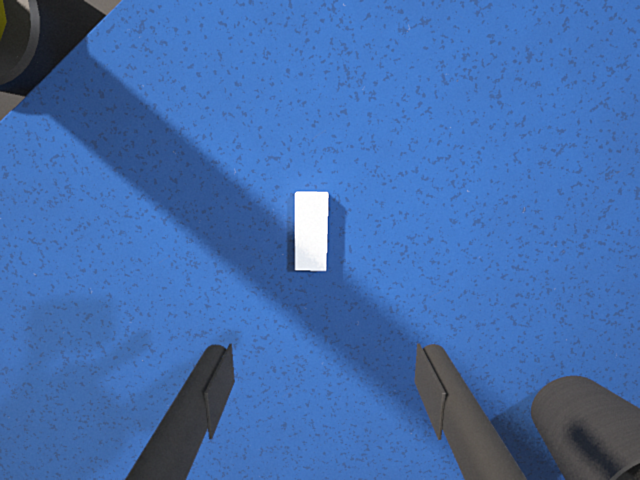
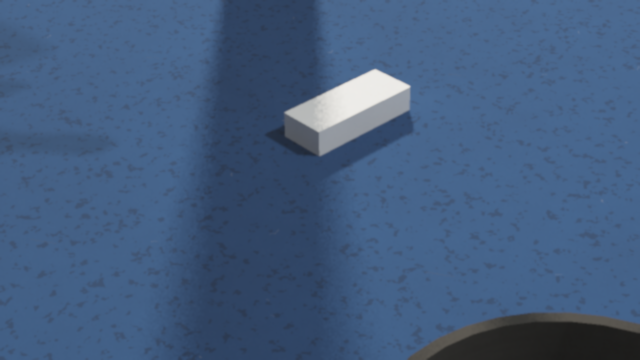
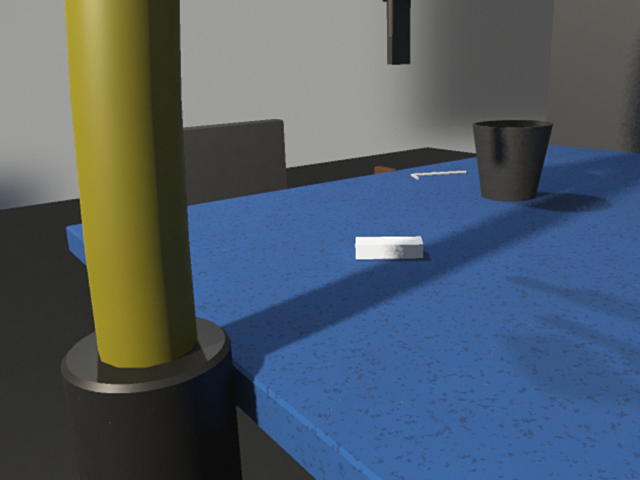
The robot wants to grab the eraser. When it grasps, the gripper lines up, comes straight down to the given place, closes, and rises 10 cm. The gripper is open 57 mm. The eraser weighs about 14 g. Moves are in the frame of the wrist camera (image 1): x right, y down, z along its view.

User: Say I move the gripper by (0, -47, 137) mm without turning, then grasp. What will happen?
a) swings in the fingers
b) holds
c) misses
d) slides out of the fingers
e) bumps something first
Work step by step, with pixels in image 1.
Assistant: Open fingertips: (283, 228) and (361, 228)
Their height above the table: 17 mm
Way in: clear.
Between the pads: nothing. They close 5 mm short of it.
Answer: c
